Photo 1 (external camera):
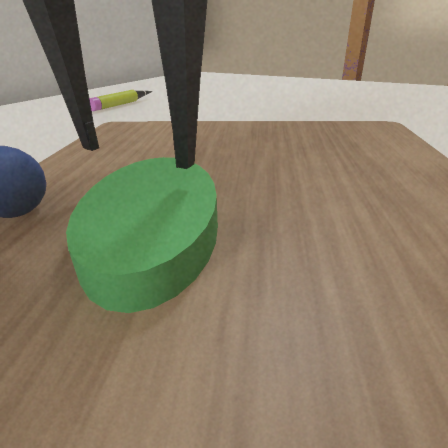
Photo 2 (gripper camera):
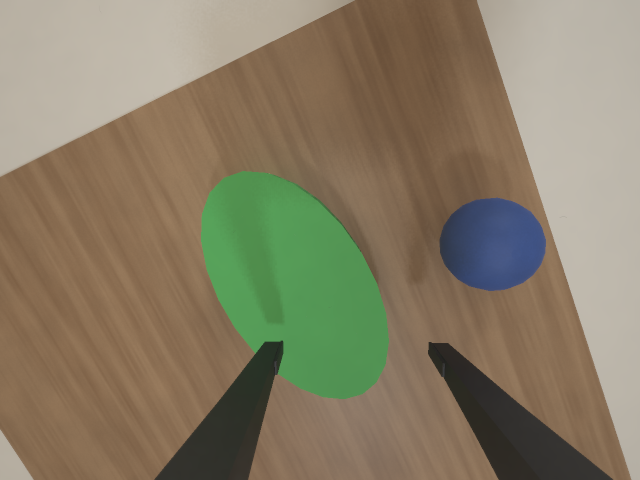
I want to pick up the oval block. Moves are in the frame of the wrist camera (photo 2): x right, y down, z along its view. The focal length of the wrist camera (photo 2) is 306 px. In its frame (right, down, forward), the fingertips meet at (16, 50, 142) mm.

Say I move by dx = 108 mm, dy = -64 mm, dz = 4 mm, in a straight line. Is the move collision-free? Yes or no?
No

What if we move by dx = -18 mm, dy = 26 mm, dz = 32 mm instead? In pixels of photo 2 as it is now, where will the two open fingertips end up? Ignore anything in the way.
(259, 372) and (376, 373)
